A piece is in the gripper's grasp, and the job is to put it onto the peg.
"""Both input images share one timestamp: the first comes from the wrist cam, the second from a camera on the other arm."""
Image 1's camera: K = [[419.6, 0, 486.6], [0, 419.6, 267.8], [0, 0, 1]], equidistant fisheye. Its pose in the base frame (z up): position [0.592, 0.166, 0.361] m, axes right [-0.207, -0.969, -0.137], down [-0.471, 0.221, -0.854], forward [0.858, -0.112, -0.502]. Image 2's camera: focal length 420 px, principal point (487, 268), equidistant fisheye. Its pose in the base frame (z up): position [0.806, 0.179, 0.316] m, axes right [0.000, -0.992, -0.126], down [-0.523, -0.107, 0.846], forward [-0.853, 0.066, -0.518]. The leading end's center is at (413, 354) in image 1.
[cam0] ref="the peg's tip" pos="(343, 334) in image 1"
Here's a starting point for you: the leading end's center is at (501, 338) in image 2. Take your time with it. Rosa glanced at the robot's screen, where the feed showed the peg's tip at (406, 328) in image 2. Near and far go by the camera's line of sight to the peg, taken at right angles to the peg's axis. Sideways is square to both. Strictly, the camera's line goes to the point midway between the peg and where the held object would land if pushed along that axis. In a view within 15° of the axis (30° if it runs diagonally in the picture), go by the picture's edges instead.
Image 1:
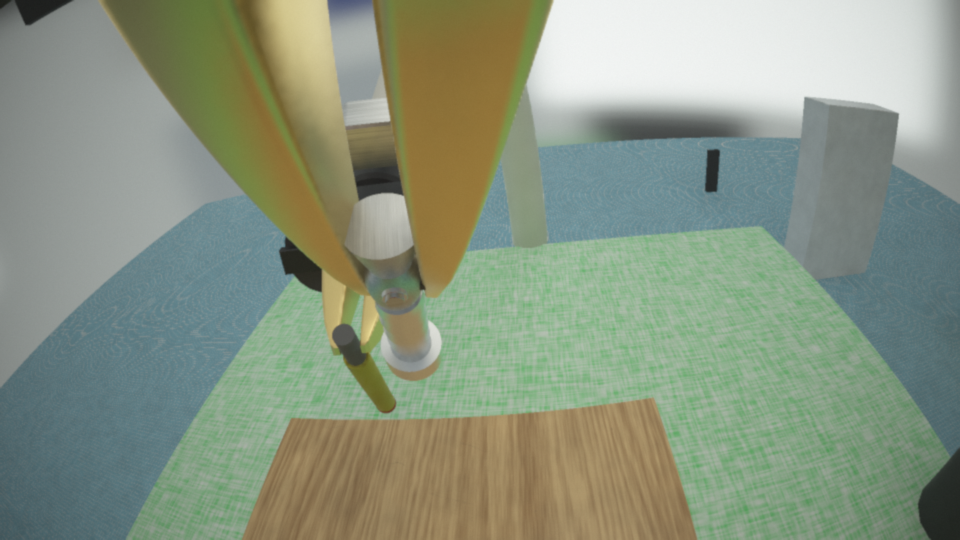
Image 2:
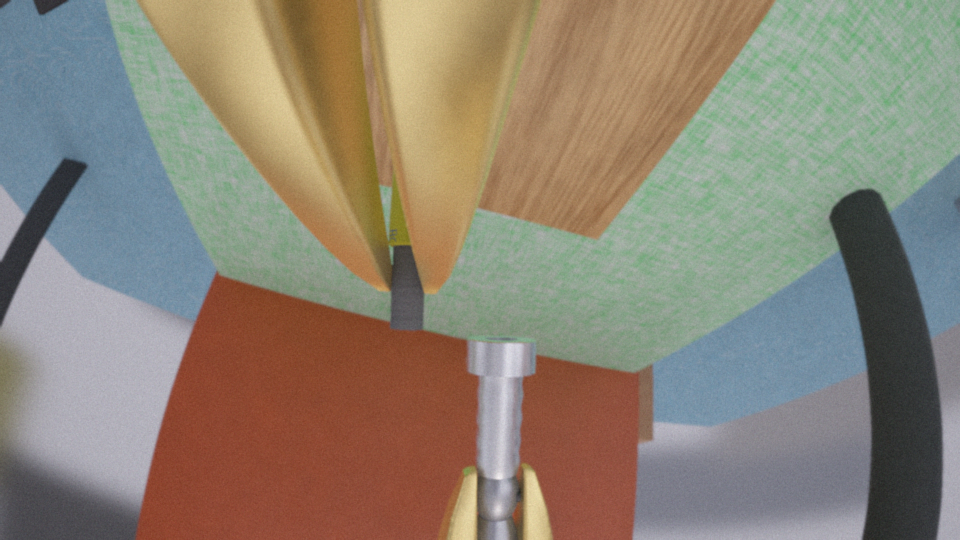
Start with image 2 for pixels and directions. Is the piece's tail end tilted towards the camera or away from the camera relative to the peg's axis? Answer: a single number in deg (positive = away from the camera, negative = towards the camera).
-1

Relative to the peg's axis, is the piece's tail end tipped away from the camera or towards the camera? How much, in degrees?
Towards, 1°

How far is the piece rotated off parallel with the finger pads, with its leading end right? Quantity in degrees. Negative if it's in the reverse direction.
0

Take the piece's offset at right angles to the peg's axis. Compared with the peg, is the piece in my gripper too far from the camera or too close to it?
It's too far from the camera.

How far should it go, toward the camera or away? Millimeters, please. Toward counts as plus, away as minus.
+10.1 mm
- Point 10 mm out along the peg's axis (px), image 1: (335, 321)
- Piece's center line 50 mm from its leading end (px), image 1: (391, 268)
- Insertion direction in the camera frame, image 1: [-0.05, 0.55, 0.83]
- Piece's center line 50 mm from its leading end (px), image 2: (495, 503)
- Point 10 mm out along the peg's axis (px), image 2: (405, 368)
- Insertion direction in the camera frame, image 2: [0.03, -1.00, 0.06]
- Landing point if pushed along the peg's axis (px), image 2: (502, 328)
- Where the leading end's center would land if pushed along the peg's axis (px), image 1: (414, 357)

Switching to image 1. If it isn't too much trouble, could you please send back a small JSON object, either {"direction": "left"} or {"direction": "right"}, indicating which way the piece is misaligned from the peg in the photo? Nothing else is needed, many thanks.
{"direction": "right"}

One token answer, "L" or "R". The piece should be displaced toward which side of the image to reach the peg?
L
